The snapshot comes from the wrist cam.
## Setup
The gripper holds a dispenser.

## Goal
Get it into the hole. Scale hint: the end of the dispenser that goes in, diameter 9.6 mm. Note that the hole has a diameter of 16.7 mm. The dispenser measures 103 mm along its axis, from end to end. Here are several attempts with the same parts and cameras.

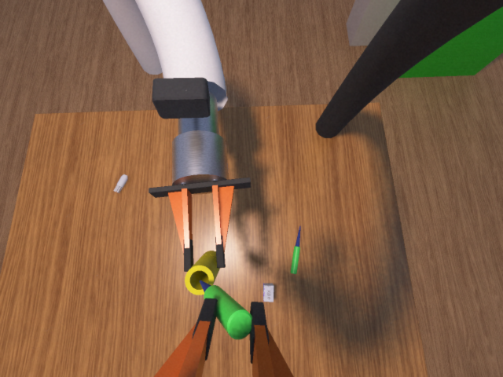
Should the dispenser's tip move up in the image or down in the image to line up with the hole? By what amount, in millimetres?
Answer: up, 0.1 mm
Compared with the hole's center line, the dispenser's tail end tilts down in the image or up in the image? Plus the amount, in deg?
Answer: up, 4°
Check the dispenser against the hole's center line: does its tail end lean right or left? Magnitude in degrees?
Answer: right, 21°
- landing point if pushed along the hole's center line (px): (201, 280)

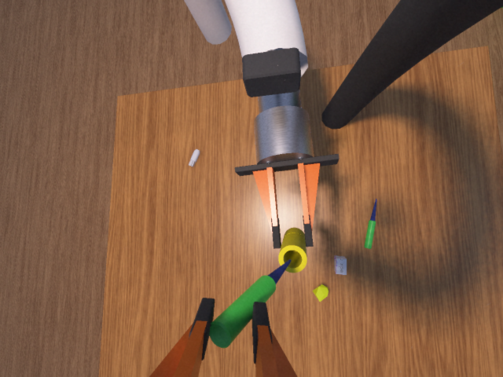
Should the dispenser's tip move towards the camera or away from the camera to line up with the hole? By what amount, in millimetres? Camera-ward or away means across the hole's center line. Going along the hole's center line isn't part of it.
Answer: away, 2.8 mm
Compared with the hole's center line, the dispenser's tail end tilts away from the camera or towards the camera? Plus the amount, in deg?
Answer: away, 4°
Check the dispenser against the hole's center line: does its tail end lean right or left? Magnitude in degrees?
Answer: left, 17°
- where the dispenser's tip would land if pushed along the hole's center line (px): (290, 255)

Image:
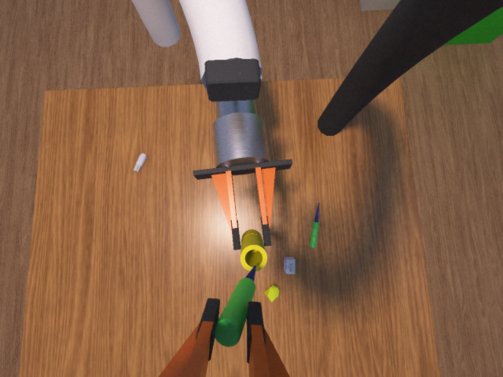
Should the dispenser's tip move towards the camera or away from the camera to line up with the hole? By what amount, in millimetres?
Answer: towards, 3.7 mm
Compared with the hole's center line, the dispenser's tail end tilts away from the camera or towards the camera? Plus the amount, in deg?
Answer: towards, 3°
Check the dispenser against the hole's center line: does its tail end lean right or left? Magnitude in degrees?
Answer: left, 10°
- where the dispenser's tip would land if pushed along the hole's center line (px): (254, 262)

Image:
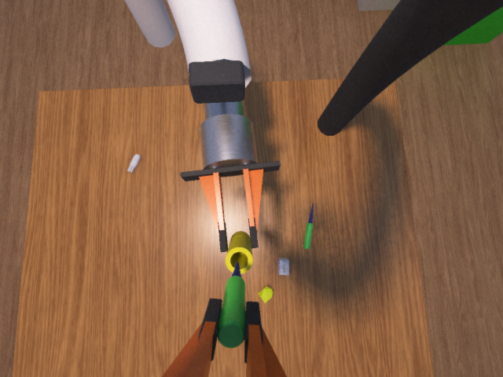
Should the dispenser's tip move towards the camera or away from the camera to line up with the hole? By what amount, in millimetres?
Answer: away, 1.3 mm
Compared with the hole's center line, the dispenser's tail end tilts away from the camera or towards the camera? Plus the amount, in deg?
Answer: 0°
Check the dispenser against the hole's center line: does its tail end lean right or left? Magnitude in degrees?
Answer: 0°
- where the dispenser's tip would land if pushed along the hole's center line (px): (238, 259)

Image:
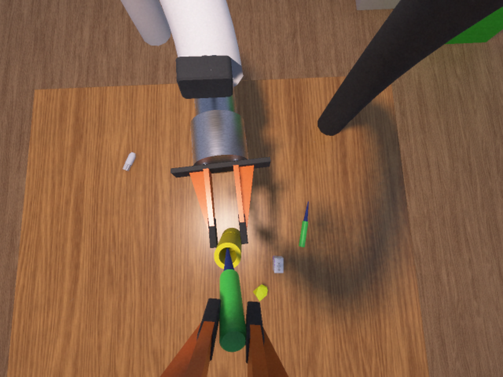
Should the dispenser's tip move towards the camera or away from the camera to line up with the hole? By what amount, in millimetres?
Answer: away, 9.4 mm
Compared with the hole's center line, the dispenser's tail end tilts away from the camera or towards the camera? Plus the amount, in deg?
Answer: away, 7°
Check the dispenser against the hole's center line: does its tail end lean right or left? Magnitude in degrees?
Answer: right, 7°
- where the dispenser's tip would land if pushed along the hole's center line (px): (228, 246)

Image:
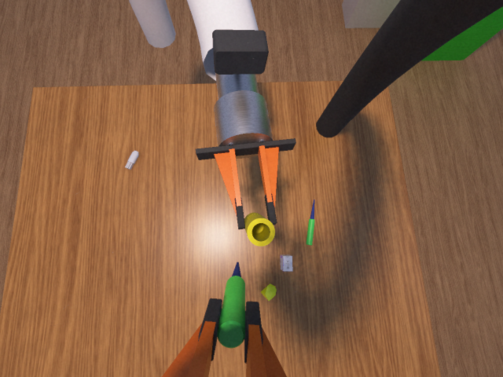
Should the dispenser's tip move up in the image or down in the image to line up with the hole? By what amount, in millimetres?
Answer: up, 26.9 mm
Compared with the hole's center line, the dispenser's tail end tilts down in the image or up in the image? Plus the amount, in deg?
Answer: down, 3°
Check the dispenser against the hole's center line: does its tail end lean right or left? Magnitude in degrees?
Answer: left, 3°
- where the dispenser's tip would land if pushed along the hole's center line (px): (237, 262)

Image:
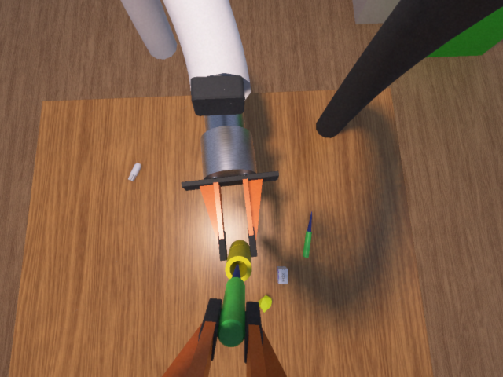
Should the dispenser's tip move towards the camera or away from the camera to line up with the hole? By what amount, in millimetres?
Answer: away, 7.9 mm
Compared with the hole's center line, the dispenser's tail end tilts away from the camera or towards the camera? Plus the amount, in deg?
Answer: 0°
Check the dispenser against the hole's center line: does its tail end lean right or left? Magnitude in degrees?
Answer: 0°
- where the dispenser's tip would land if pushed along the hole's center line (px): (237, 261)

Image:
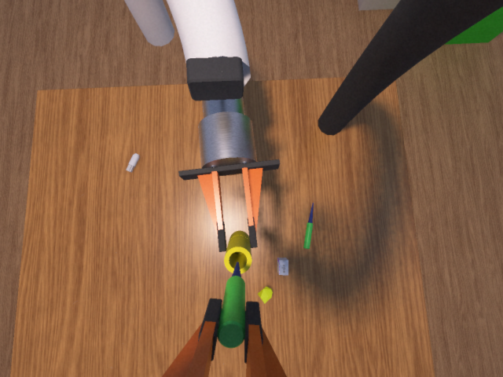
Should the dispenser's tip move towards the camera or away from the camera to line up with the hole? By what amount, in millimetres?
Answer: 0.0 mm
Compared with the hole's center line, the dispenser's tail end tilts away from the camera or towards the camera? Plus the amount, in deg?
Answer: 0°
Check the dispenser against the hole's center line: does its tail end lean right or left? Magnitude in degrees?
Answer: 0°
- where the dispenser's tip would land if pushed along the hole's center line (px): (237, 260)
